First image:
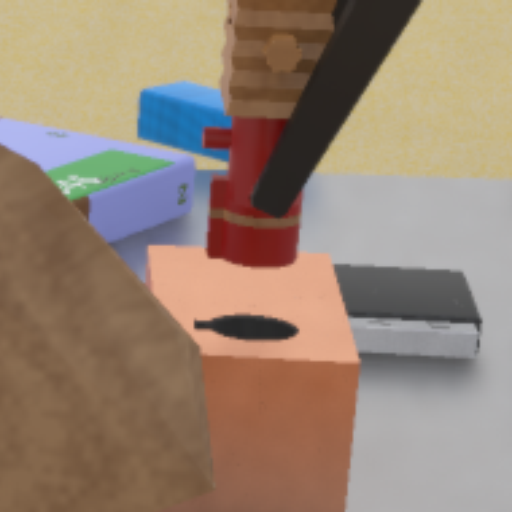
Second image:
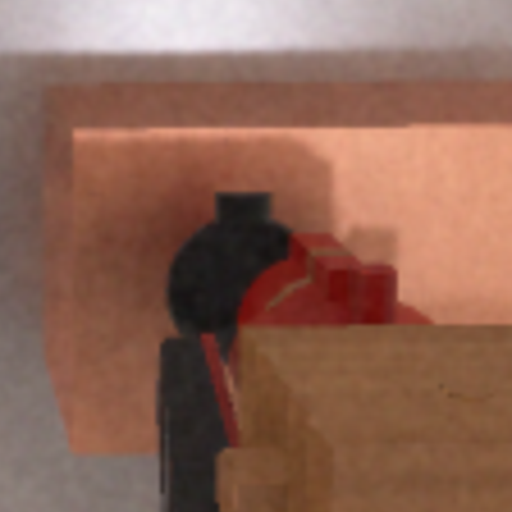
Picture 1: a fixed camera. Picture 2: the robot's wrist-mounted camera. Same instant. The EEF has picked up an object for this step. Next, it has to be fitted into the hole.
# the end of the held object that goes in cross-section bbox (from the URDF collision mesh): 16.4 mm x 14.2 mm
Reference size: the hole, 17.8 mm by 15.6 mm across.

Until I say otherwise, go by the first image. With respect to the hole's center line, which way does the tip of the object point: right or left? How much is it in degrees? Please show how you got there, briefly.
Tip at (257, 257)
30 mm back along its center line: (271, 94)
If it were straight, that would be at (271, 94)
The difference has a component of 0.0 px left
At about 5.68 px/mm, that's 0.0 / 5.68 = 0.0 mm
Its tail end leans asin(0.0 / 30) = 0° that way
Answer: 0 degrees
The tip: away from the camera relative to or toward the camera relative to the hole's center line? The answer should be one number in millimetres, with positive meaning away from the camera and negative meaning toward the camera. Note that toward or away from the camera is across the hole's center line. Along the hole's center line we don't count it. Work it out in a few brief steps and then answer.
The first image: tip at (257, 257), hole at (252, 327)
The second image: tip at (307, 323), hole at (242, 289)
Let g be the gap along the axis, d the offset away from the first image's camera, and s the offset to the right in the first image
s ≈ -0.3 mm
In the first image it looks 12.6 mm out along the axis: 0.96 g + 0.28 d = 12.6
In the second image it looks 3.0 mm across the axis (right is positive): 0.74 d - 0.67 s = 3.0
Solving: g = 12.0 mm, d = 3.8 mm
Answer: 3.8
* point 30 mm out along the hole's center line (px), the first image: (267, 165)
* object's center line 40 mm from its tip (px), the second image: (444, 484)
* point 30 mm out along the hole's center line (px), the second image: (316, 385)
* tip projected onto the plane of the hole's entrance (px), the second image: (278, 289)
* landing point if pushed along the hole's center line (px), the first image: (251, 321)
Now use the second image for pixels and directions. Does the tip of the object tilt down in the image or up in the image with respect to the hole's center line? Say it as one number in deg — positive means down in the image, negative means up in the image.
0
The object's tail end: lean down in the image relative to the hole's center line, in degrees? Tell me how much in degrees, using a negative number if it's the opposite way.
0
